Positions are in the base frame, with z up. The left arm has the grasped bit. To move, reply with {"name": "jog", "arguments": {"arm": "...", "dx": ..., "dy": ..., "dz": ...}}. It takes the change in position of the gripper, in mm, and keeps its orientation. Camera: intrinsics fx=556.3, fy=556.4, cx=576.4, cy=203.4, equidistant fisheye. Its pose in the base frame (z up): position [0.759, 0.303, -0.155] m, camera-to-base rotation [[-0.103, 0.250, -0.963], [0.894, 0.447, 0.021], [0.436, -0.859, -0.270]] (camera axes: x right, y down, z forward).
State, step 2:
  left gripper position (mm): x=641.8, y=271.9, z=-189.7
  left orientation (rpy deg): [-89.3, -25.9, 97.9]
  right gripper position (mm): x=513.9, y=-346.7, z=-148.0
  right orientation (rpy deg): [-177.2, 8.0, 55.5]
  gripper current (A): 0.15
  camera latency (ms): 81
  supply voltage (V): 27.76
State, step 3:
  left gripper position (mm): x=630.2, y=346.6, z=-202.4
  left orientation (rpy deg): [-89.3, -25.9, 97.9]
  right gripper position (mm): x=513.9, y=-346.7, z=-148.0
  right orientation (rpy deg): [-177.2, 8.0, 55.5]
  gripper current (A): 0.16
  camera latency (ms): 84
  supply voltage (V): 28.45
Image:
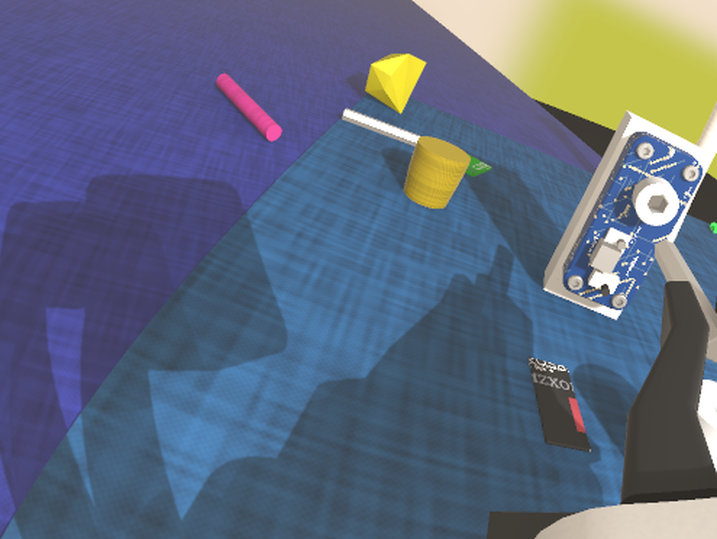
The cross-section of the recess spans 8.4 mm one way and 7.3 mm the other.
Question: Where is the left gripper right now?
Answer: x=630.2, y=346.6, z=-202.4
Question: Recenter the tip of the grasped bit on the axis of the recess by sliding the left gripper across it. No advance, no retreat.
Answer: {"name": "jog", "arguments": {"arm": "left", "dx": 0.0, "dy": -0.2, "dz": 5.9}}
